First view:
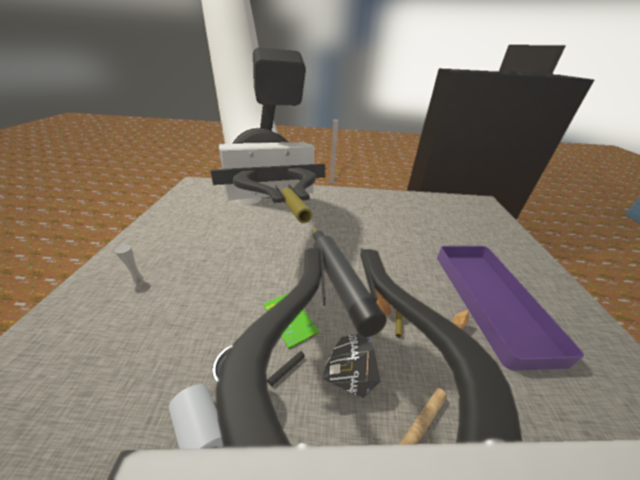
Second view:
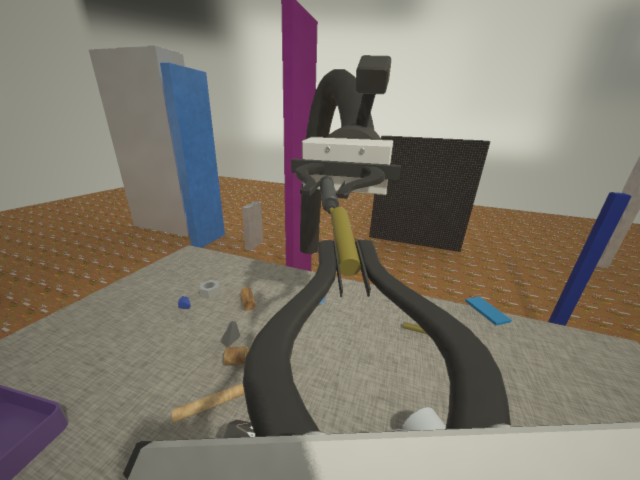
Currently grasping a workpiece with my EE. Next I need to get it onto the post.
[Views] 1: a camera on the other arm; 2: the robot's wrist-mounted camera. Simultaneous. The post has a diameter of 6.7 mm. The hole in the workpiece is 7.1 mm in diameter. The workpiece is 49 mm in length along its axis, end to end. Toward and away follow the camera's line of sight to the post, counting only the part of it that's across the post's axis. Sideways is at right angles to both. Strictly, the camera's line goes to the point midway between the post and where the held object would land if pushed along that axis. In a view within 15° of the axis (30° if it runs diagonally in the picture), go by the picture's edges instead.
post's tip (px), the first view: [314, 229]
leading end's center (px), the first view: [304, 216]
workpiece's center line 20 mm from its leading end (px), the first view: [296, 205]
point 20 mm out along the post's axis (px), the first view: [305, 214]
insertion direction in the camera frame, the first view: [0.31, 0.52, -0.79]
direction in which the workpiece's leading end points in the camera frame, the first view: [0.32, 0.42, -0.85]
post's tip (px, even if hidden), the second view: [332, 213]
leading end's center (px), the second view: [338, 214]
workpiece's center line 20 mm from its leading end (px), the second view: [342, 232]
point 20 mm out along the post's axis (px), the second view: [334, 226]
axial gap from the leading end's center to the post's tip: 10.2 mm
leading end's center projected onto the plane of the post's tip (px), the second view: [337, 208]
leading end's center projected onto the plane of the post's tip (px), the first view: [309, 224]
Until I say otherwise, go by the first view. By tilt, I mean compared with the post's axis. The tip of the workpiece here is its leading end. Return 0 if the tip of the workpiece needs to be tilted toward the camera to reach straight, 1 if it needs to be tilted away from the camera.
1
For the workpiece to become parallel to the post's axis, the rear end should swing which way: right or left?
right
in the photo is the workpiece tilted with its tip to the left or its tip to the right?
right
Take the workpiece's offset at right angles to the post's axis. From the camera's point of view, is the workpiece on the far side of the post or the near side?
The near side
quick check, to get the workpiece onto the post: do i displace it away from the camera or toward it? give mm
away from the camera, 4.7 mm
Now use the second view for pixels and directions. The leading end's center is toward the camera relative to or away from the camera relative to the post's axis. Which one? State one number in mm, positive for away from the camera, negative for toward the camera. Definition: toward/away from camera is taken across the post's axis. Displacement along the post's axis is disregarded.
-2.9
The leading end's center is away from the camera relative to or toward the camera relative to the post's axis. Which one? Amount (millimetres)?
toward, 2.9 mm
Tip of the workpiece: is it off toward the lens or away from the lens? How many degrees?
Toward the lens, 7°
